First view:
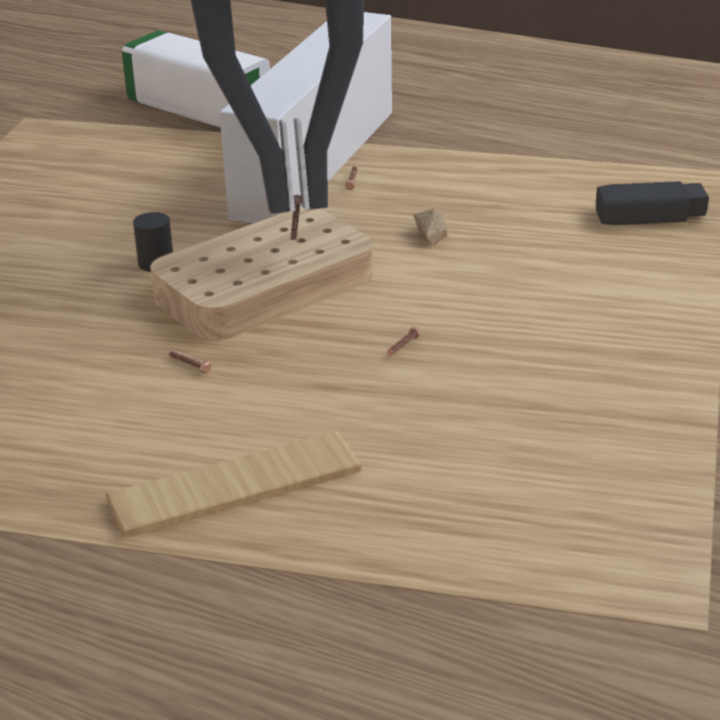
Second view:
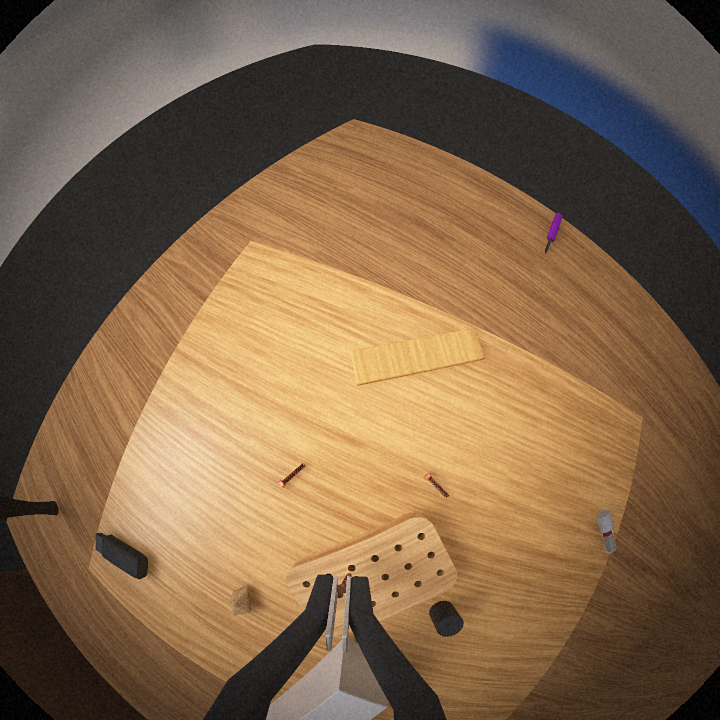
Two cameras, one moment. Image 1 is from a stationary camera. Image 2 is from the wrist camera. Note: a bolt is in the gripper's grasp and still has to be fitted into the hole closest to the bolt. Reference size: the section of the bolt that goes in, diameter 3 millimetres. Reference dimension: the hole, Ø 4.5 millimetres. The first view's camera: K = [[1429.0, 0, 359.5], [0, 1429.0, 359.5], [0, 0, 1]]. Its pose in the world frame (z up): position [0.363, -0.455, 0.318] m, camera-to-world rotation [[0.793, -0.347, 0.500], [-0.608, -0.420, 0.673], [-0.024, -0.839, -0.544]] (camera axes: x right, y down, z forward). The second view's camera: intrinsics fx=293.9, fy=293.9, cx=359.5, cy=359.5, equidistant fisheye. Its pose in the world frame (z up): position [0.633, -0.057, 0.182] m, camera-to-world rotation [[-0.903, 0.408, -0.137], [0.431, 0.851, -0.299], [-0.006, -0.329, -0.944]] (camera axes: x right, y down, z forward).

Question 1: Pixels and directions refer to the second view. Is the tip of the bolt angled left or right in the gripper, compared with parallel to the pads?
right
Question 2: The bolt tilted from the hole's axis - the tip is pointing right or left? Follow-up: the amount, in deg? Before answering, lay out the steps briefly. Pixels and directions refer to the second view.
Tip at x=349, y=575
20 mm back along its center line: x=341, y=589
If it were straight, that would be at x=347, y=590
The difference has a component of 6.3 px left
At about 2.18 px/mm, that's 6.3 / 2.18 = 2.9 mm
Its rear end leans asin(2.9 / 20) = 8° that way, so its tip points right
So: right, 8°
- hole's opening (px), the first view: x=292, y=261
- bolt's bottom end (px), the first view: x=293, y=238
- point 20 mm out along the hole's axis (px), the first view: x=290, y=221
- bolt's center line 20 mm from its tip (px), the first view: x=297, y=197
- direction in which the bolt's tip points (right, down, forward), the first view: [-0.12, 0.84, 0.52]
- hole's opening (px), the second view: x=351, y=568
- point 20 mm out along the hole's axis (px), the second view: x=350, y=581
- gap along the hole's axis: 11.2 mm
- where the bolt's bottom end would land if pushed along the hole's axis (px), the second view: x=350, y=568
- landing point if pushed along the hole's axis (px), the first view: x=294, y=261
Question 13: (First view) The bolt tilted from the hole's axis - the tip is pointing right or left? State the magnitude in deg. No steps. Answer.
left, 8°
